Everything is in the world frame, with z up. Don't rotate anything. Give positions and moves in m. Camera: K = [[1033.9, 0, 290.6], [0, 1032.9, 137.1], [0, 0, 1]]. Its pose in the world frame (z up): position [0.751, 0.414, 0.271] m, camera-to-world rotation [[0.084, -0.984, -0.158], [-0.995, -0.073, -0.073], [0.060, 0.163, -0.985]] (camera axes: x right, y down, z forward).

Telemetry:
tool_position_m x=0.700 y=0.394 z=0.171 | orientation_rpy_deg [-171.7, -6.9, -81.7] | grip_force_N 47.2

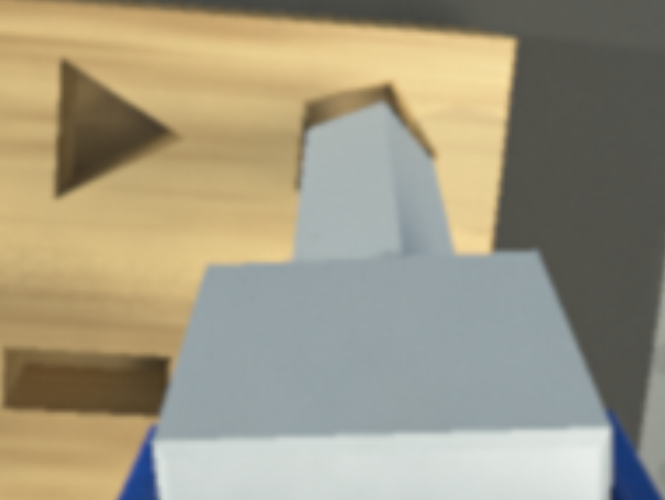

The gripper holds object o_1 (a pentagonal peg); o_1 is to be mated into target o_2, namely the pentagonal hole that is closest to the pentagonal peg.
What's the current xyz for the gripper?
x=0.700 y=0.394 z=0.171
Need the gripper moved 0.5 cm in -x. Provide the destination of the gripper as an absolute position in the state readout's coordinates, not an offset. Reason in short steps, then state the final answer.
Now at x=0.700 y=0.394 z=0.171
Move by x=-0.005 y=0.000 z=0.000
x: 0.700 - 0.005 = 0.695
y: 0.394 + 0.000 = 0.394
z: 0.171 + 0.000 = 0.171
Final answer: x=0.695 y=0.394 z=0.171
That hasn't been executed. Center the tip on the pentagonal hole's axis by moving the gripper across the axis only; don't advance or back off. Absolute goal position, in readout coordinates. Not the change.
x=0.701 y=0.393 z=0.171
